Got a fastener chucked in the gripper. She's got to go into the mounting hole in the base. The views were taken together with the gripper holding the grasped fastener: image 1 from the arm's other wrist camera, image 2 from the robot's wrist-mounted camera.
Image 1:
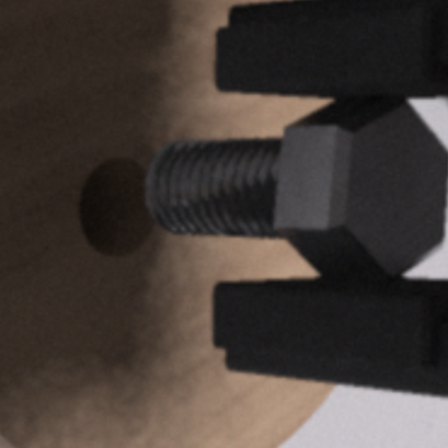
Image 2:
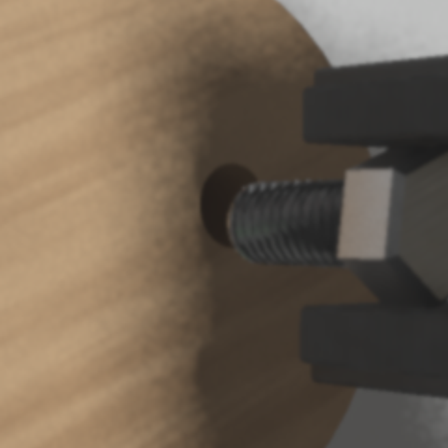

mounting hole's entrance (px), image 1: (118, 207)
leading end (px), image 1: (179, 187)
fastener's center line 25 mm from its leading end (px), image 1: (358, 188)
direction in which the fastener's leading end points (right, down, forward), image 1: [-0.71, 0.04, 0.70]
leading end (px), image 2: (258, 222)
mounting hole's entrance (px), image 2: (233, 205)
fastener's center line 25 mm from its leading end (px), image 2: (412, 223)
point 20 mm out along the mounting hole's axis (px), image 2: (345, 198)
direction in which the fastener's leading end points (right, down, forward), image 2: [-0.71, 0.04, 0.70]
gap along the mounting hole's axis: 7 mm
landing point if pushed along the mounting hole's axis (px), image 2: (220, 224)
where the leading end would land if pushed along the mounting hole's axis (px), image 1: (134, 184)
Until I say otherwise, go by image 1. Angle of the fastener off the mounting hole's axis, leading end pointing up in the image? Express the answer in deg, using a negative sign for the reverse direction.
-2
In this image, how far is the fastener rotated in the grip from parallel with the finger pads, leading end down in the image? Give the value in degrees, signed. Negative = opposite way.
0
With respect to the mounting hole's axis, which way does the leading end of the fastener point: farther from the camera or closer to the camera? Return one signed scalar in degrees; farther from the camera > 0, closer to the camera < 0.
0
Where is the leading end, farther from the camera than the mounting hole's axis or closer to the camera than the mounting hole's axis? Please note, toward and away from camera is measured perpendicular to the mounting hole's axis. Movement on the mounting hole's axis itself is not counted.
farther
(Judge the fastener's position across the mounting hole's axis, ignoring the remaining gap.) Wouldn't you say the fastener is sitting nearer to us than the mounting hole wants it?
No
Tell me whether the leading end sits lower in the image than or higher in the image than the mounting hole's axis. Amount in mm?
higher, 2 mm
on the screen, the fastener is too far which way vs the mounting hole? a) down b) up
b
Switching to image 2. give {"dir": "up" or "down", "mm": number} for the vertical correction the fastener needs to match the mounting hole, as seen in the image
{"dir": "up", "mm": 2}
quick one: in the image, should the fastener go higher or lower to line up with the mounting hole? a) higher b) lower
a
